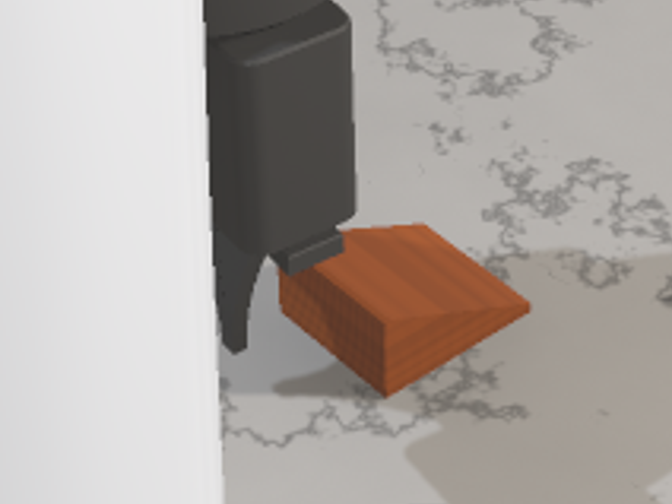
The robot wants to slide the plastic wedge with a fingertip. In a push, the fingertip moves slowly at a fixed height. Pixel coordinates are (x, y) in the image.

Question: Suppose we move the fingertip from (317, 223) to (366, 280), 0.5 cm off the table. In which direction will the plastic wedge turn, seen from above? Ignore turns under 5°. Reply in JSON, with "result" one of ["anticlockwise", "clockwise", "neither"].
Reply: {"result": "neither"}
